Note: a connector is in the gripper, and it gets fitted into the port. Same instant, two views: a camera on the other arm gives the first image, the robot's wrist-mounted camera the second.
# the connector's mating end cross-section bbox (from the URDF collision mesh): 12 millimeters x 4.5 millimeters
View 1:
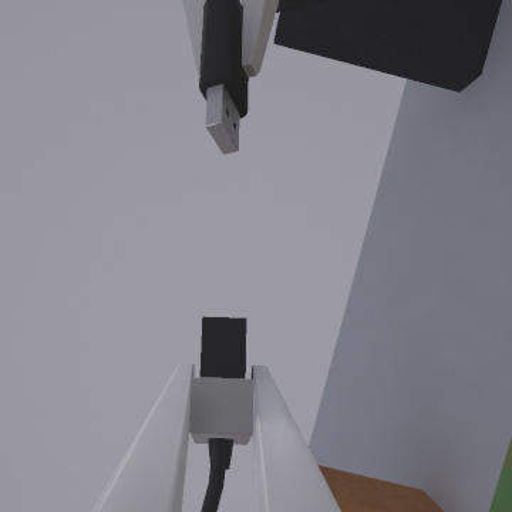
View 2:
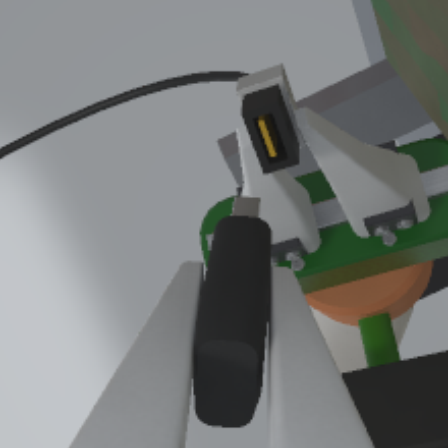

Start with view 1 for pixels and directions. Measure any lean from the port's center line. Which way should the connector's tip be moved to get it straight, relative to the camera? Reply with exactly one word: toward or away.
away
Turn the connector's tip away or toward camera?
away
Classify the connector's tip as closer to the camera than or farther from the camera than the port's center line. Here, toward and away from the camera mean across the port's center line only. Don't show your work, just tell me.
Farther
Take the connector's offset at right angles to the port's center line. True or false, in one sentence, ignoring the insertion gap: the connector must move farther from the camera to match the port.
False, it must not move farther from the camera.
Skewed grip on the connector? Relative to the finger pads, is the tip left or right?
Right
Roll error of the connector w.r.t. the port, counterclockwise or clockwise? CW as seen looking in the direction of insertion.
Clockwise
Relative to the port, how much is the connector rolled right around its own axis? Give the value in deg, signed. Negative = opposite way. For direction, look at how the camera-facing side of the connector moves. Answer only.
-22.8
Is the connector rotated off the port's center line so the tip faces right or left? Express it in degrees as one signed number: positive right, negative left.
-0.3
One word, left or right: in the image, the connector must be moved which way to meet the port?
right
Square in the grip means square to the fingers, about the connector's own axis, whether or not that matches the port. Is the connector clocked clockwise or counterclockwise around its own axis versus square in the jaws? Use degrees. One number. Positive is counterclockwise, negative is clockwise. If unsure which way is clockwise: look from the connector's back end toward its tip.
-0.1
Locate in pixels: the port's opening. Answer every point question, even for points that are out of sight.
[224, 329]
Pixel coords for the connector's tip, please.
[222, 139]
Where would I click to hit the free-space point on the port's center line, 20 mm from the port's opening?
[226, 246]
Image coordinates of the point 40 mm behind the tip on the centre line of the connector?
[227, 19]
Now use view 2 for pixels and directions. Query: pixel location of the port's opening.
[270, 139]
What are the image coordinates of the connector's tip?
[245, 227]
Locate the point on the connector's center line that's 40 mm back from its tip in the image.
[228, 361]
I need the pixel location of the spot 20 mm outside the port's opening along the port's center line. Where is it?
[269, 174]
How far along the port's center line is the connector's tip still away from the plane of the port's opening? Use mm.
52 mm
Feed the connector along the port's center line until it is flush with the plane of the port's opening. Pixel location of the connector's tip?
[255, 121]
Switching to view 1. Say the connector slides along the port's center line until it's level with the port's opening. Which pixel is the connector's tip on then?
[215, 336]
